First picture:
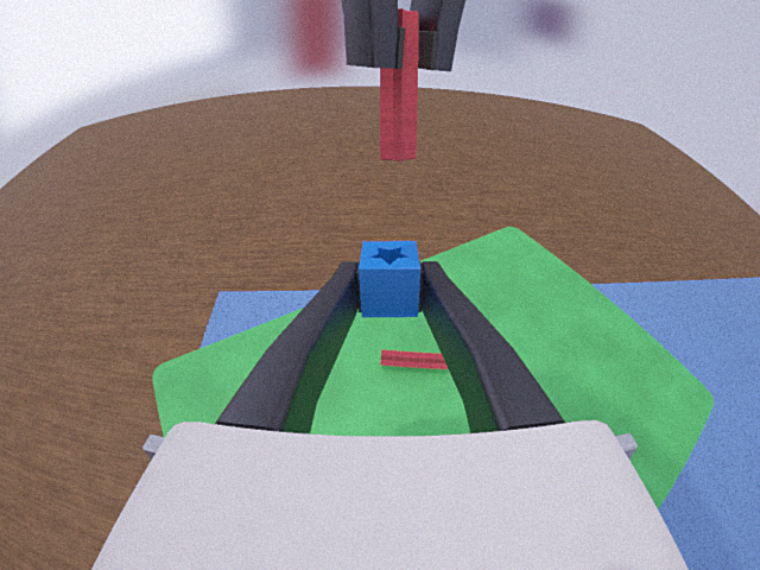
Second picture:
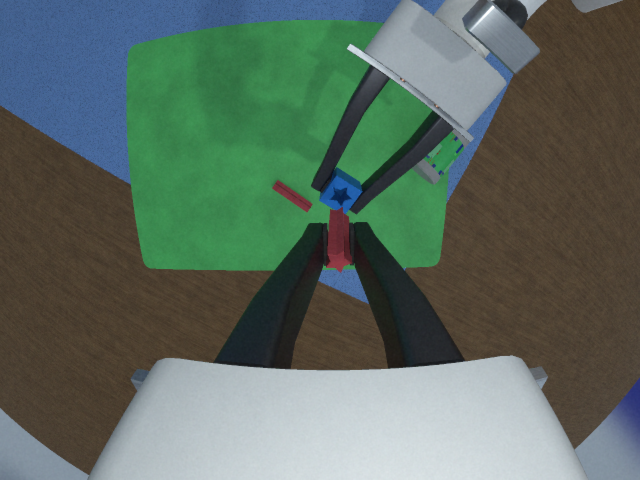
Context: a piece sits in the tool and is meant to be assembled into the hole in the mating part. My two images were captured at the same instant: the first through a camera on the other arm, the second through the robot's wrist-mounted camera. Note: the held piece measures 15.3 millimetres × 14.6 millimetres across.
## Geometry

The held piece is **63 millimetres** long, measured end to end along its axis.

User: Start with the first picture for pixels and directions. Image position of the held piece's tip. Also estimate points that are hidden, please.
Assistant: (397, 158)

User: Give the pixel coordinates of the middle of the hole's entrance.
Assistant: (389, 253)

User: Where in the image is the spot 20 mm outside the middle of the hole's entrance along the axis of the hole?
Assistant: (389, 214)

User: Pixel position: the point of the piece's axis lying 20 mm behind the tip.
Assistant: (397, 112)

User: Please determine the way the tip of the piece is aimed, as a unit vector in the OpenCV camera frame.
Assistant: [0.00, 0.86, 0.52]

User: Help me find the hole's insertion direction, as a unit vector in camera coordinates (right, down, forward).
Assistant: [0.01, 0.86, 0.51]

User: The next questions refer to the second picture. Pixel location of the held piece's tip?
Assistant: (338, 215)

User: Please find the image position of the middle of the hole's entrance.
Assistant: (340, 196)

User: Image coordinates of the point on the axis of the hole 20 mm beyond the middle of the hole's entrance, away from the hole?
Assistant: (340, 205)

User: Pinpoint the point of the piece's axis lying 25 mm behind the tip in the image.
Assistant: (338, 230)

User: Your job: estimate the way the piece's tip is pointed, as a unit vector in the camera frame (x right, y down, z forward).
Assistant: [0.05, -0.47, 0.88]

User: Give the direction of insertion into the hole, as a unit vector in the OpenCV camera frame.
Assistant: [0.04, -0.48, 0.88]

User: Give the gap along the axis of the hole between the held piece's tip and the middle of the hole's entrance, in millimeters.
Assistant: 46.1 mm

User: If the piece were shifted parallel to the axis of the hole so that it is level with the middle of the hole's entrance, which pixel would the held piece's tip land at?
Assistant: (337, 193)

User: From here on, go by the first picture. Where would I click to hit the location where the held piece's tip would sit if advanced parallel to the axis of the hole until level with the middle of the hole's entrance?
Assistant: (397, 254)

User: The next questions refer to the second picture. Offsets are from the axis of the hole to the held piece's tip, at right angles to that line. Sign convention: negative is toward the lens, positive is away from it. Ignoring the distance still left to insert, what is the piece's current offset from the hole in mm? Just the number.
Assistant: -3.0

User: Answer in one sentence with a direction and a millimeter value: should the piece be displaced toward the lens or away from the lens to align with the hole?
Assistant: It should be displaced 3.0 mm away from the lens.

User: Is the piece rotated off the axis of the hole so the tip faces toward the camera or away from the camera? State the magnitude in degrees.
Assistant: Away, 1 deg

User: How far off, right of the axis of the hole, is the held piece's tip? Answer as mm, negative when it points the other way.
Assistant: -2.3

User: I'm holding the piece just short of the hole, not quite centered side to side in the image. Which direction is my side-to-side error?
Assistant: Leftward.

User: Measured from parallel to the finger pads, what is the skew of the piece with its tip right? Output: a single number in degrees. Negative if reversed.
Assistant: 0

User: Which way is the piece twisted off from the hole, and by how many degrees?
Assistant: Counterclockwise, 10°
